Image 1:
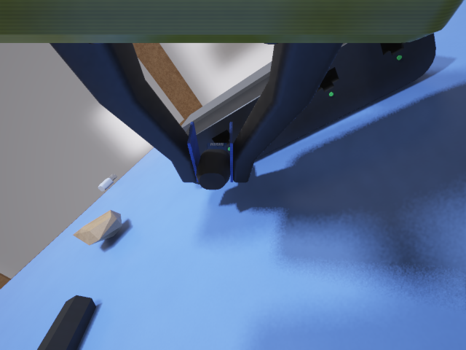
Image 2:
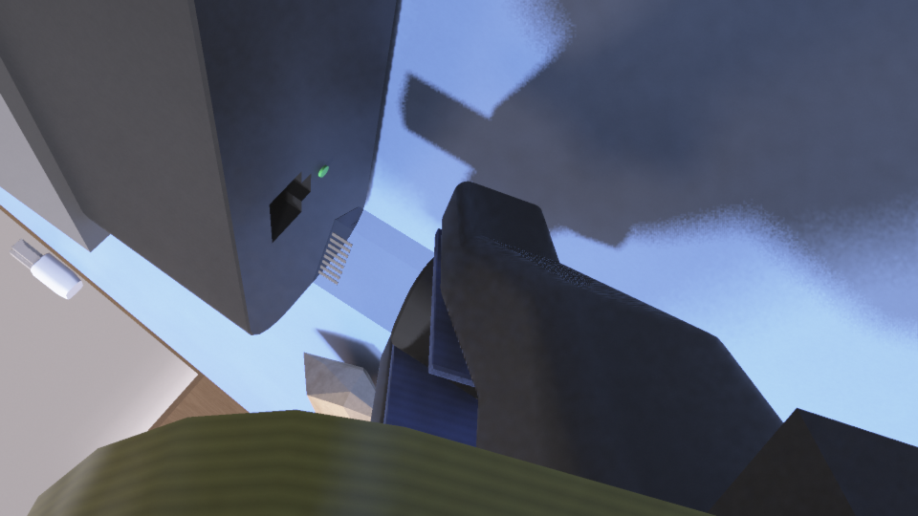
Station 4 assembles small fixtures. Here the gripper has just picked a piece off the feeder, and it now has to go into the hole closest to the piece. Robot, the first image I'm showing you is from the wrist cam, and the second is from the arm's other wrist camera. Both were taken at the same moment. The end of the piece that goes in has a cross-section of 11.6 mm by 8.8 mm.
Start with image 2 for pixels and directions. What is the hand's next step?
Tilt the piece's rear end 3 degrees down in the image and 5 degrees away from the camera, pivoting on its tip. Roll it 32 degrees counterclockwise, as seen from its rear end. Shift the piece 3 mm towards the camera. Then push it straight in.
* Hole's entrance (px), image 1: [222, 138]
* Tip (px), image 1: [217, 147]
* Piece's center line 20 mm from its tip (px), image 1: [215, 162]
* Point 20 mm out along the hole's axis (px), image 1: [217, 153]
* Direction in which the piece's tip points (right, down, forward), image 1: [0.00, -0.51, 0.86]
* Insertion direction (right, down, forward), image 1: [0.09, -0.55, 0.83]
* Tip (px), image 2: [334, 243]
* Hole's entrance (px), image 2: [286, 208]
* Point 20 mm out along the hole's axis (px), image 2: [397, 285]
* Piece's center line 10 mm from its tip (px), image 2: [389, 278]
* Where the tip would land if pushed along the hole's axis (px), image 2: [291, 213]
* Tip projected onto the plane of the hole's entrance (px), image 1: [219, 142]
